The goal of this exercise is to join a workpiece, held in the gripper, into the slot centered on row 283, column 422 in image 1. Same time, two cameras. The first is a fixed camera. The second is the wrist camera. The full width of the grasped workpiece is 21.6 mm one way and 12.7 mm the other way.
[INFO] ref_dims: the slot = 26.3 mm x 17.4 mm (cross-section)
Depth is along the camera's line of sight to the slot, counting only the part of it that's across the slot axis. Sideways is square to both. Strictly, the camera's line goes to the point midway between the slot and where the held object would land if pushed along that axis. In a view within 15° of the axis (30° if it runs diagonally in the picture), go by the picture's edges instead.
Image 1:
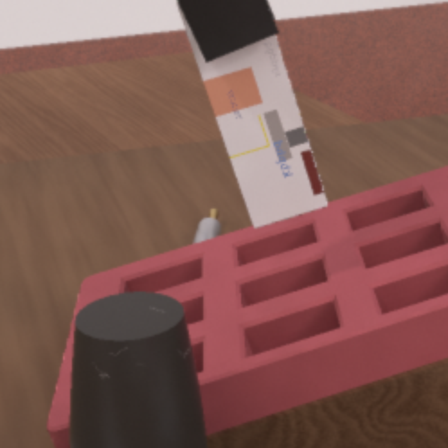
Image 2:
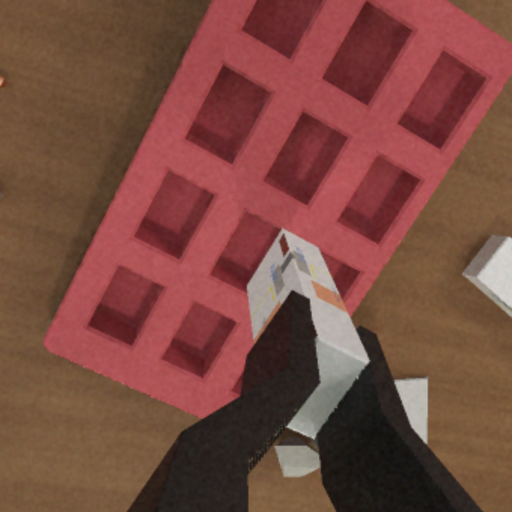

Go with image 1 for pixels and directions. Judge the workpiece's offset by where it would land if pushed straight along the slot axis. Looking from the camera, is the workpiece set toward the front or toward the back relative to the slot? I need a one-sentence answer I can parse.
It is set toward the back.

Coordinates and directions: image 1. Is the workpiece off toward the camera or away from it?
away

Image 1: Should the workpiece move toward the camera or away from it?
toward

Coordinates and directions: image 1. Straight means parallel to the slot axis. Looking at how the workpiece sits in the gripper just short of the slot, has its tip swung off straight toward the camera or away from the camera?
Its tip has swung 2° away from the camera.

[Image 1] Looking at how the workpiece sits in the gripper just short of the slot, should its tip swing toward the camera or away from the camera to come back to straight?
Its tip should swing 2° toward the camera.

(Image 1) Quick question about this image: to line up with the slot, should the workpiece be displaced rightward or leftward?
It should be displaced rightward.

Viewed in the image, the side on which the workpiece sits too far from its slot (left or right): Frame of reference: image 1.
Left

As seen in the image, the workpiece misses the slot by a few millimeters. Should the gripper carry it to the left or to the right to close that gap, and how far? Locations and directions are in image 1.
To the right, 30 mm
